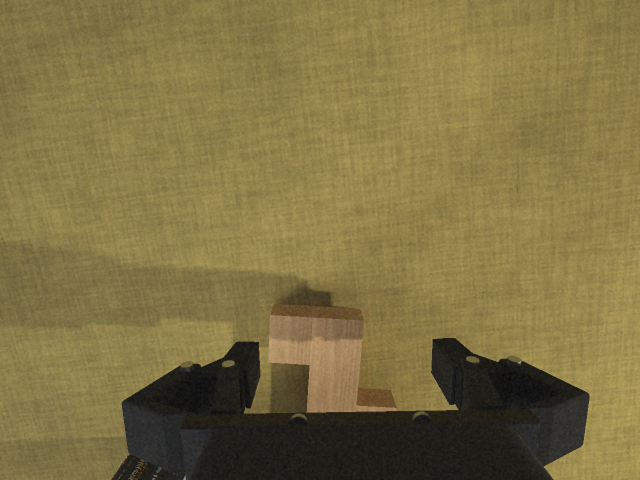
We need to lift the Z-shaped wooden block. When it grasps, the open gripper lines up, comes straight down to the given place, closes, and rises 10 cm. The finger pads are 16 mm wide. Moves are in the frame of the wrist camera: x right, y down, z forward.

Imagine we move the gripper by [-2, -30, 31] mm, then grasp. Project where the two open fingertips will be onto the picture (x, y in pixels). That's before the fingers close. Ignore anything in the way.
[265, 282] and [407, 279]

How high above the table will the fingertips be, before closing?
5 mm

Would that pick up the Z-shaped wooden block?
No
